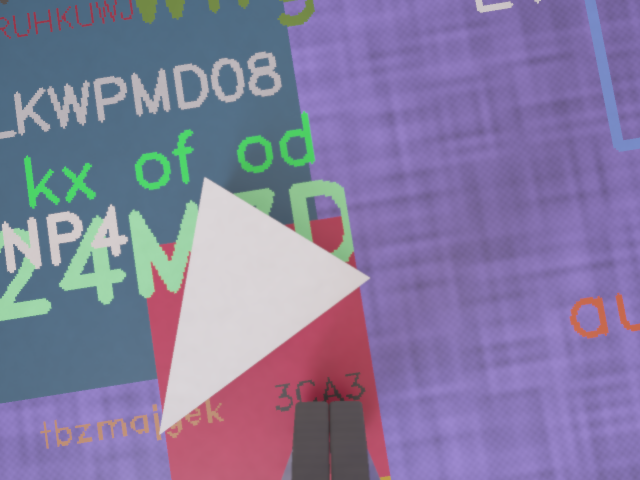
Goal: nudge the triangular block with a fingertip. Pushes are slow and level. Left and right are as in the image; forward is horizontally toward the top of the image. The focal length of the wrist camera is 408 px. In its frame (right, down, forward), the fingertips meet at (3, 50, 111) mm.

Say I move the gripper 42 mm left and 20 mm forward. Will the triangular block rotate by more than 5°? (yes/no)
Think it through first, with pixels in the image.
The push goes from (329, 422) to (176, 347).
In the image, it goes mostly left.
The center of mass is at (251, 292).
The push's line passes below the center of mass.
Pushing left, below the center of mass, turns it clockwise.
Answer: yes
